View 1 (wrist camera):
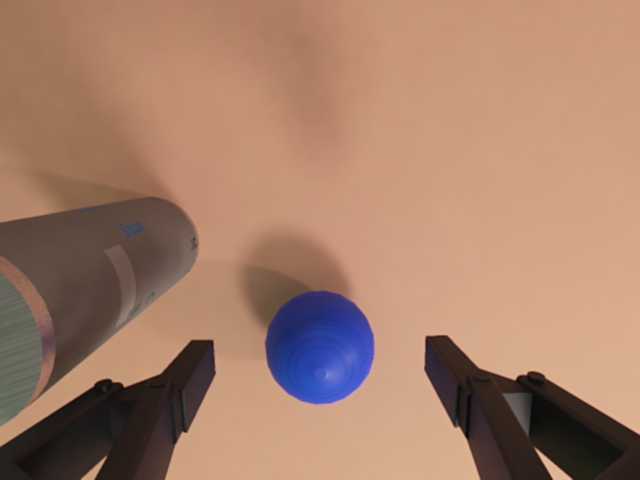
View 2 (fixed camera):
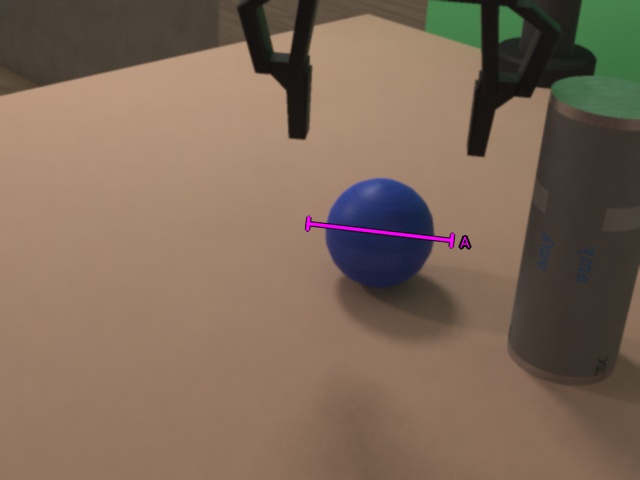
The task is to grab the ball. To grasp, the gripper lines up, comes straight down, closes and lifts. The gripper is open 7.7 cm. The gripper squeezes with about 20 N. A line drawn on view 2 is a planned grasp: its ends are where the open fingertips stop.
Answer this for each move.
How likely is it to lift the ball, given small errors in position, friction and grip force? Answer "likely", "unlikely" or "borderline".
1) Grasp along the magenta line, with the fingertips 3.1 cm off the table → likely
